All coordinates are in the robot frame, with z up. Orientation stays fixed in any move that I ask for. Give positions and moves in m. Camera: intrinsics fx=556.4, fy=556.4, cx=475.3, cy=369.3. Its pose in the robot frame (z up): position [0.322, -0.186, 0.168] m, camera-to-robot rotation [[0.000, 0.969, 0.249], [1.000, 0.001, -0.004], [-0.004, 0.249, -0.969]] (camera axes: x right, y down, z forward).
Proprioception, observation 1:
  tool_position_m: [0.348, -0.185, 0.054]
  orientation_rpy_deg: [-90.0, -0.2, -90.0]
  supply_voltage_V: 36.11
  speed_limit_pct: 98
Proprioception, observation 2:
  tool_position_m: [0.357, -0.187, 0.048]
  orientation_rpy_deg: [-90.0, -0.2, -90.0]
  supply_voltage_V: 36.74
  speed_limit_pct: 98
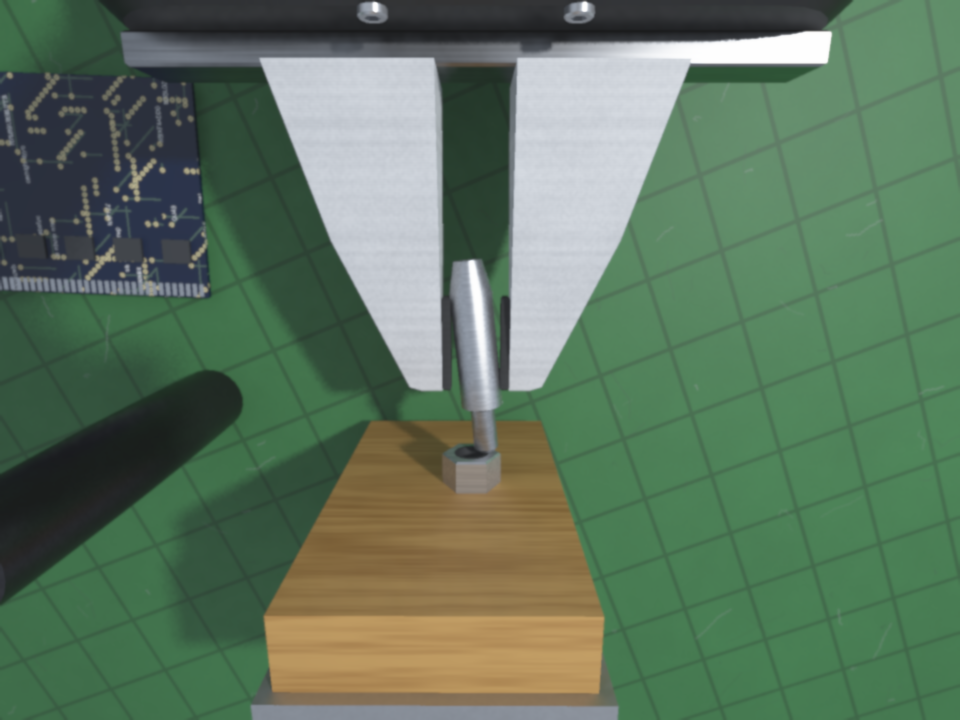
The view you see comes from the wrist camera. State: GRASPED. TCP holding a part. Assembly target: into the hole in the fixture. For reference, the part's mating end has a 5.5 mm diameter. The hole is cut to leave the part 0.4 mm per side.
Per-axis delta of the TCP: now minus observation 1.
[0.009, -0.002, -0.006]

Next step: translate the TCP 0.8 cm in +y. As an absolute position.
[0.357, -0.179, 0.048]

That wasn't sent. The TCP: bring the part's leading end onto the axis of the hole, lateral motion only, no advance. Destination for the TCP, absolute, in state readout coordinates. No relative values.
[0.357, -0.190, 0.049]
